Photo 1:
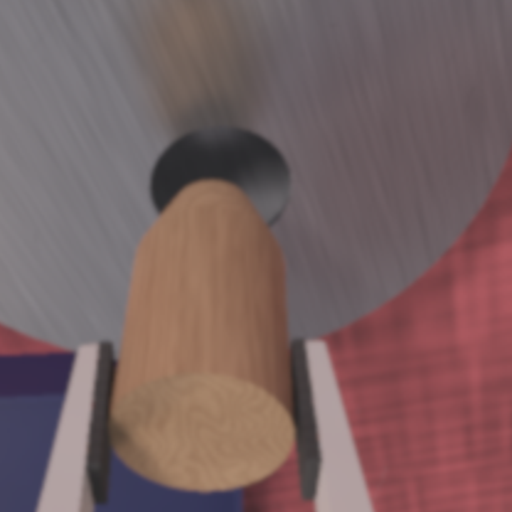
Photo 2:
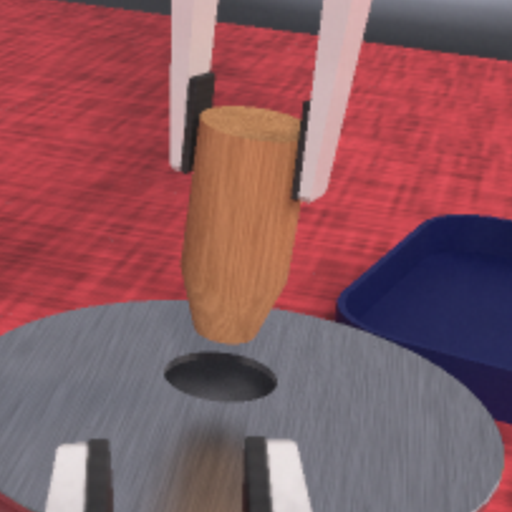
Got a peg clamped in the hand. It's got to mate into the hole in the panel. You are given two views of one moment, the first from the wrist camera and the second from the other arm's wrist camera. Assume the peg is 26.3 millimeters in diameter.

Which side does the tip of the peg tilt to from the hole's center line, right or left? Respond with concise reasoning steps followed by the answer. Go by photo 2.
Tip at (224, 329)
50 mm back along its center line: (254, 135)
If it were straight, that would be at (245, 132)
The difference has a component of 9.5 px right
At about 4.33 px/mm, that's 9.5 / 4.33 = 2.2 mm
Its tail end leans asin(2.2 / 50) = 3° that way, so its tip points left
Answer: left
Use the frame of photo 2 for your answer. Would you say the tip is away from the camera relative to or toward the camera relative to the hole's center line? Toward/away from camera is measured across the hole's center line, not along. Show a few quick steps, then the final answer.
Photo 2: tip at (224, 329), hole at (220, 376)
Photo 1: tip at (212, 215), hole at (220, 188)
Let g be the gap along the axis, d the offset away from photo 2's camera, and s the offset to the right in photo 2
s ≈ -0.2 mm
In photo 2 it looks 11.6 mm out along the axis: 0.9 g + 0.43 d = 11.6
In photo 1 it looks 4.8 mm out along the axis: 0.57 g + 0.76 d + 0.32 s = 4.8
Solving: g = 15.3 mm, d = -5.1 mm
Answer: toward
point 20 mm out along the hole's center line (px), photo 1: (223, 249)
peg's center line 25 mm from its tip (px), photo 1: (207, 303)
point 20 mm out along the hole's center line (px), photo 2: (228, 304)
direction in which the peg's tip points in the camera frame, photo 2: [-0.12, 0.88, 0.47]
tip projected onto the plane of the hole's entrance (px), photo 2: (219, 384)
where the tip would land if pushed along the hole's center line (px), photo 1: (211, 170)
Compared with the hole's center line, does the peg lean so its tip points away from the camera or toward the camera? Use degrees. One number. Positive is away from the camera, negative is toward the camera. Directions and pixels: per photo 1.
+1
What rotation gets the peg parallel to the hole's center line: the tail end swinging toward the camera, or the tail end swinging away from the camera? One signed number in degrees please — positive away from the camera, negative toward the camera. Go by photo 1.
+1
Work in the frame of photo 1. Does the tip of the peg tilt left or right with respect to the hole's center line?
right
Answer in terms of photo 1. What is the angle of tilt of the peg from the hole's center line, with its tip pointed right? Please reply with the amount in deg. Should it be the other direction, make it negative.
+3
